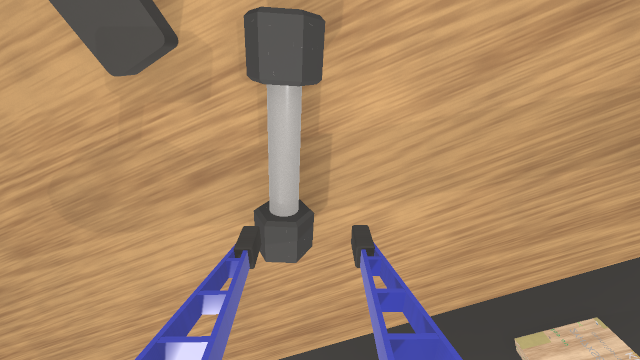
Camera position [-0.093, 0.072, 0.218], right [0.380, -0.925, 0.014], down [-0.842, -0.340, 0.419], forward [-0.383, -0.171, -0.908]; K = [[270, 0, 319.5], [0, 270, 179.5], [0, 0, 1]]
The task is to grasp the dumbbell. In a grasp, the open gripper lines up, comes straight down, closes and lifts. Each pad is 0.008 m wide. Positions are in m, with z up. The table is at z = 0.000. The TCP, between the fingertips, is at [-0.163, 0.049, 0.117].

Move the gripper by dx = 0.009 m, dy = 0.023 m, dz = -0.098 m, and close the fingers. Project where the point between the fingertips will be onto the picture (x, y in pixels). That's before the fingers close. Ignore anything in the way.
[286, 137]

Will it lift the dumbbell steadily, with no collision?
Yes
